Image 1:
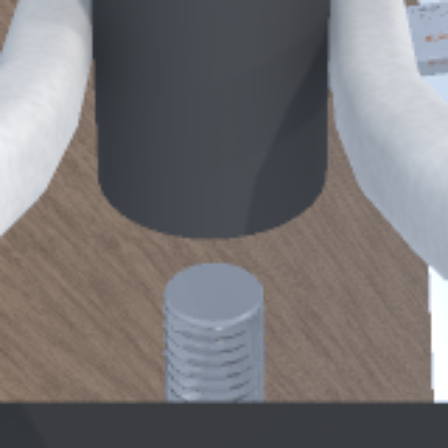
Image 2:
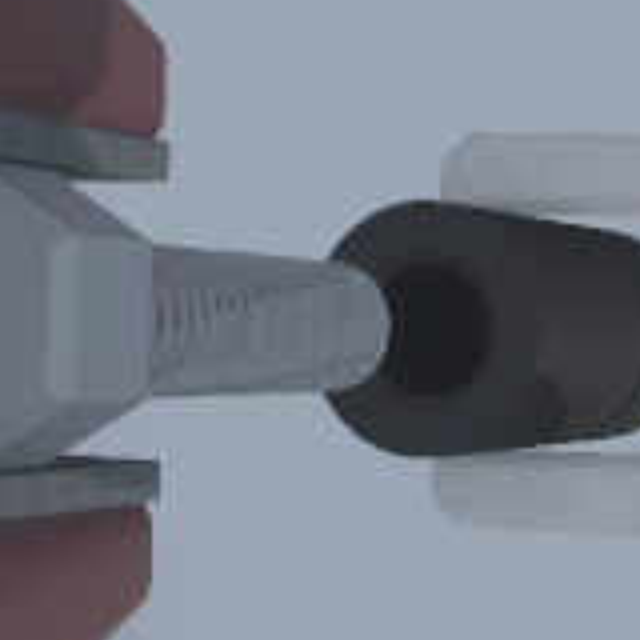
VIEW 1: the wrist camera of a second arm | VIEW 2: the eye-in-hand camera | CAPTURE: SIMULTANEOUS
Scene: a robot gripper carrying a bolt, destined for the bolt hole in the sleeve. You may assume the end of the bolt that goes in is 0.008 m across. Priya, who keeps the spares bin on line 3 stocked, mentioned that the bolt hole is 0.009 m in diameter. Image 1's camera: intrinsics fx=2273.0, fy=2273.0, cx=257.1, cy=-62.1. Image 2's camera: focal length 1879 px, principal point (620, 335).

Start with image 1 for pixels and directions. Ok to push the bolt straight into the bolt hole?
Yes. It's lined up and straight, so slide it straight in.
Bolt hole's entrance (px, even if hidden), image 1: (212, 170)
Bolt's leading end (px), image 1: (213, 291)
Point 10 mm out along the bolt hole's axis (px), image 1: (213, 276)
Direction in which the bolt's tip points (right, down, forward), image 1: [0.00, -0.87, -0.49]
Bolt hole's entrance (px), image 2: (421, 329)
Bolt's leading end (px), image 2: (334, 326)
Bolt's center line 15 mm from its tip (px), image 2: (193, 322)
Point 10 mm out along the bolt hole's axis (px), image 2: (346, 327)
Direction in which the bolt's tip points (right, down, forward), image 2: [0.36, 0.01, 0.93]
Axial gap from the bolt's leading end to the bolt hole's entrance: 11.4 mm
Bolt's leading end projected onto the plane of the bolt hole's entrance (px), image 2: (421, 329)
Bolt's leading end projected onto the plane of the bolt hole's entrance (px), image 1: (212, 170)
